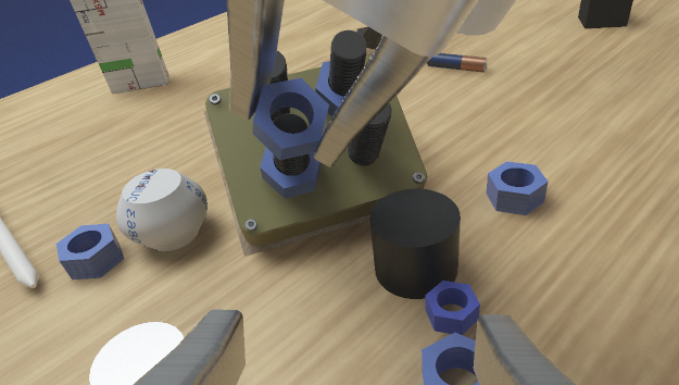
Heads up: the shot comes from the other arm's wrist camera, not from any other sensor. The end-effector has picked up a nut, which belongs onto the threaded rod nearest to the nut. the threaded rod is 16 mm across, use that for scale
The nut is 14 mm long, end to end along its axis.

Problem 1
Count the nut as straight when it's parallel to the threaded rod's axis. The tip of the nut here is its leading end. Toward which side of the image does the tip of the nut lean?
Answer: Left

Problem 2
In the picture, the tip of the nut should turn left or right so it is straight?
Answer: right

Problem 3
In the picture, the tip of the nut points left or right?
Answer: left

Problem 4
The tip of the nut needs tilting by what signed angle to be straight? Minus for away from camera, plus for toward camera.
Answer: +6°

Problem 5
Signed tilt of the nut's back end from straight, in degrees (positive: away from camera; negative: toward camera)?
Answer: -6°
